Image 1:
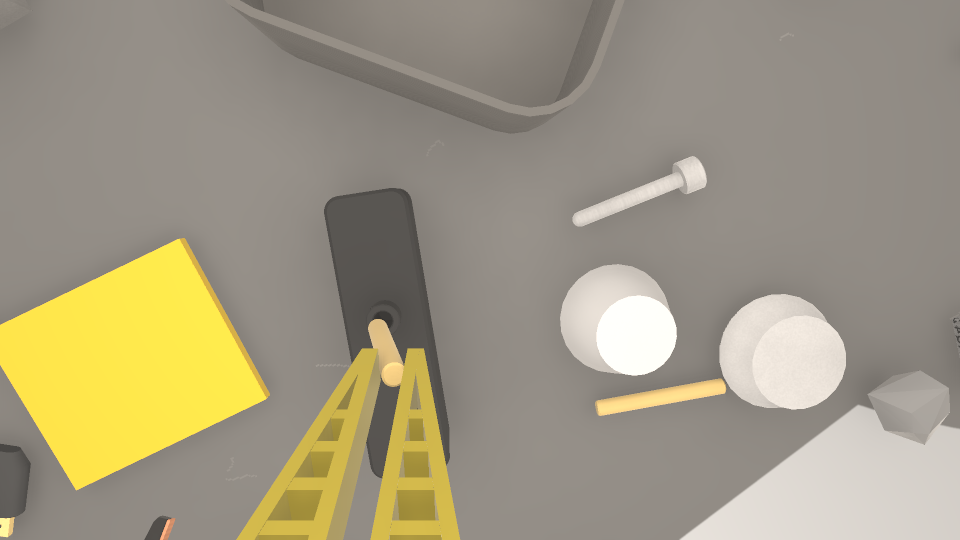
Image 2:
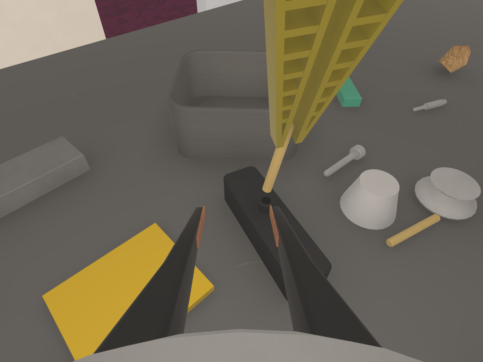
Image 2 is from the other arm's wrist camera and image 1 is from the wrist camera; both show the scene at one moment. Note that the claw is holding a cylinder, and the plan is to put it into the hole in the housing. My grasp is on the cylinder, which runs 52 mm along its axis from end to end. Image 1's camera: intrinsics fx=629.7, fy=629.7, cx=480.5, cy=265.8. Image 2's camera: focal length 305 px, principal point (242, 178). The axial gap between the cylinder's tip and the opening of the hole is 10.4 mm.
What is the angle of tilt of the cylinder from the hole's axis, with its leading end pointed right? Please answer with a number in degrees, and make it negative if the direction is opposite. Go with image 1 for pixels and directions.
-10.7

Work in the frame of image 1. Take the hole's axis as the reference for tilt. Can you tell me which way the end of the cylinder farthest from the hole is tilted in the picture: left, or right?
Right

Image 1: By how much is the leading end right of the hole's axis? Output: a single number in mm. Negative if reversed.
-0.6
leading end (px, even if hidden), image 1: (377, 327)
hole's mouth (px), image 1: (382, 321)
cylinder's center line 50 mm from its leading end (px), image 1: (393, 372)
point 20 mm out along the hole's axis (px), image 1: (376, 334)
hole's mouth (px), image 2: (266, 199)
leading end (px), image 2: (266, 189)
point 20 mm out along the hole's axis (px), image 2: (268, 179)
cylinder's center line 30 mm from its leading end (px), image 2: (278, 155)
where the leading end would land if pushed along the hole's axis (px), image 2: (265, 200)
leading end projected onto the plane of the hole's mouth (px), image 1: (381, 321)

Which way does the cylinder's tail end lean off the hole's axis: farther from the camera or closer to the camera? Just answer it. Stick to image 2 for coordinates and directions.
farther

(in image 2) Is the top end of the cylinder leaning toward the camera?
No
